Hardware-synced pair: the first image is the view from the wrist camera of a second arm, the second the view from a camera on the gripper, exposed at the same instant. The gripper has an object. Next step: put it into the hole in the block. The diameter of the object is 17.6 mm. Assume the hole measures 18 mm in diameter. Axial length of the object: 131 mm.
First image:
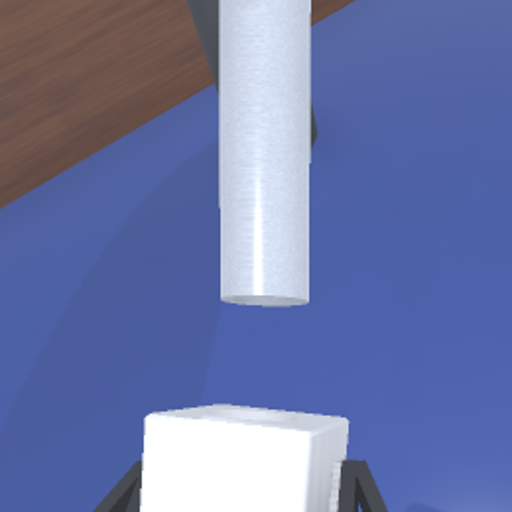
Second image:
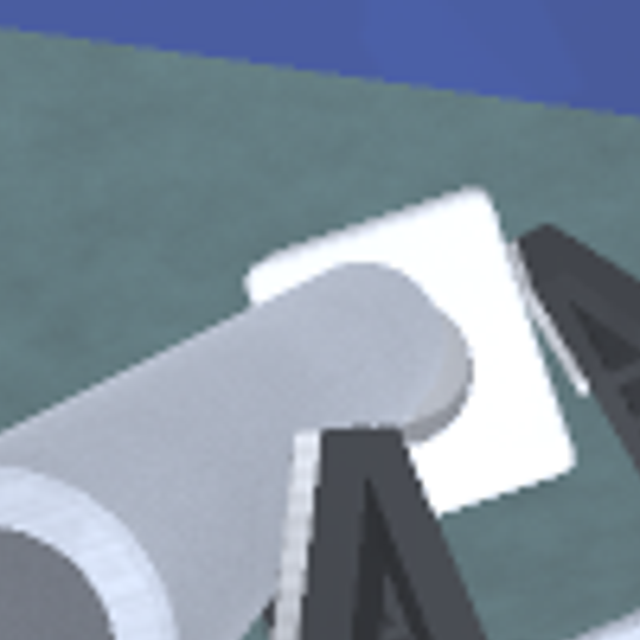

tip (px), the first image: (265, 300)
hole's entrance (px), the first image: (250, 414)
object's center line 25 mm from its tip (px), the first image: (265, 173)
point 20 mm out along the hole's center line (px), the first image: (258, 312)
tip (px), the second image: (362, 343)
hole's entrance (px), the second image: (396, 371)
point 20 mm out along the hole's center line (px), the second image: (390, 392)
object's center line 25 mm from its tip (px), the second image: (328, 372)
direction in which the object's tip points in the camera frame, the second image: [0.06, -0.10, 0.99]
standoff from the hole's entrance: 0.0227 m
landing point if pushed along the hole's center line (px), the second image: (371, 324)
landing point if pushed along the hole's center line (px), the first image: (256, 412)

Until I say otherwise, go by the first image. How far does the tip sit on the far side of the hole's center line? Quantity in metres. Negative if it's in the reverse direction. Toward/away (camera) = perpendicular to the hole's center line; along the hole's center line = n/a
0.0062

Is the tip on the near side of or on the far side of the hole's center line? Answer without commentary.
far side

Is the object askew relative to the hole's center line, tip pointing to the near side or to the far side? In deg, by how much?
3° to the near side

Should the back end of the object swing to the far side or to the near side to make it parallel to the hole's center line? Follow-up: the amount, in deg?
3° to the near side

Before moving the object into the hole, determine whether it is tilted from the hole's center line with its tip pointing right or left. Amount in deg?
4° right
